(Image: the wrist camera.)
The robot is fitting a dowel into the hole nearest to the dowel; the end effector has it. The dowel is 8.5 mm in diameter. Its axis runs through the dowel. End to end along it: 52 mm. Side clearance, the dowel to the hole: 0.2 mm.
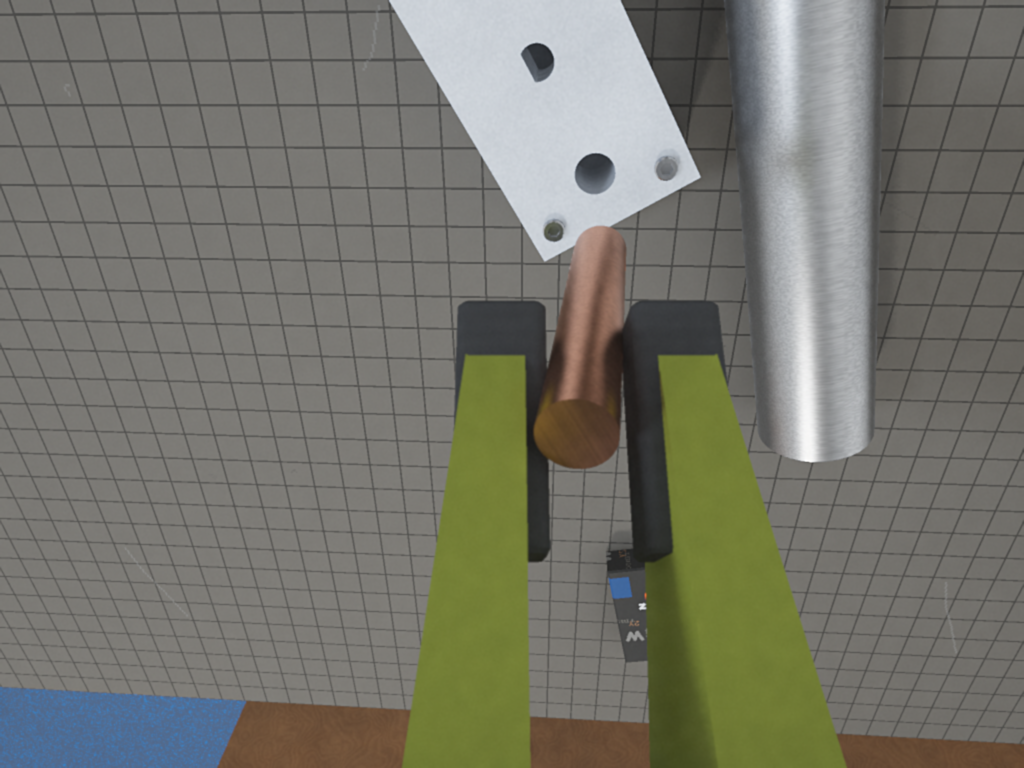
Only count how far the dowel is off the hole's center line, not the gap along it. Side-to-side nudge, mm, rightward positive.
1 mm
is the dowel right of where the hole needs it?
no
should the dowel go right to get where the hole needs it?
yes
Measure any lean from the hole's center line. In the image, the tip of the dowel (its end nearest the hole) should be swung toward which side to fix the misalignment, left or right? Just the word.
left
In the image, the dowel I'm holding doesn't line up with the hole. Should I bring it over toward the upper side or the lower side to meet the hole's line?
upper
